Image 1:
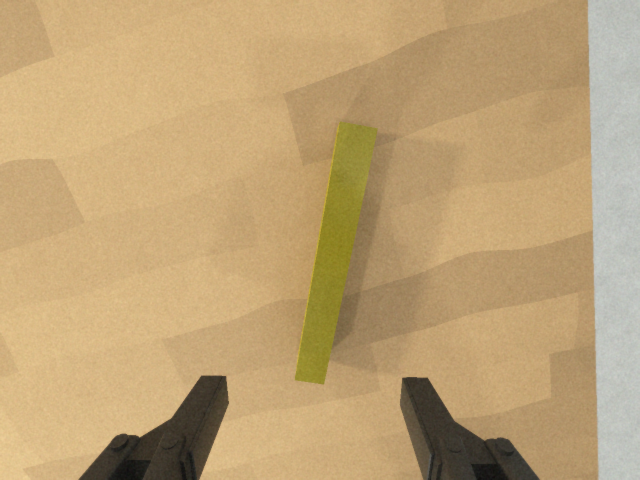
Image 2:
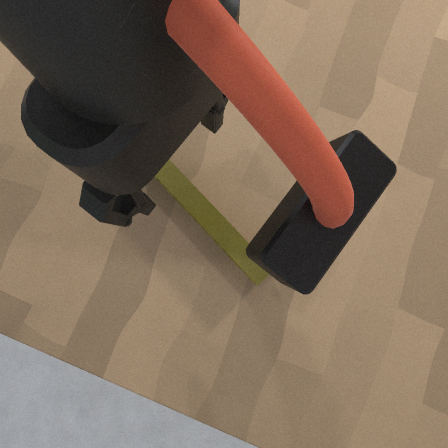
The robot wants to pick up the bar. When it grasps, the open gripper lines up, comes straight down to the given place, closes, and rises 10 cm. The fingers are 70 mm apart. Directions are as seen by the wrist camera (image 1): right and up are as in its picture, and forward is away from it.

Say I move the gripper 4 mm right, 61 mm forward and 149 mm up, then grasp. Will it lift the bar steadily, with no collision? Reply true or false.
false

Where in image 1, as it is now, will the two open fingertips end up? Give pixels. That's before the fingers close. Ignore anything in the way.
(267, 98) and (379, 98)

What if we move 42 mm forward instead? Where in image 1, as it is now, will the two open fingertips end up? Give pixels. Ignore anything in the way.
(252, 349) and (379, 350)

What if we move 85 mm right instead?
(436, 389) and (610, 391)

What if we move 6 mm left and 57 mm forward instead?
(247, 339) and (363, 340)

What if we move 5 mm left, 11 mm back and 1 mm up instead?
(205, 403) and (396, 404)
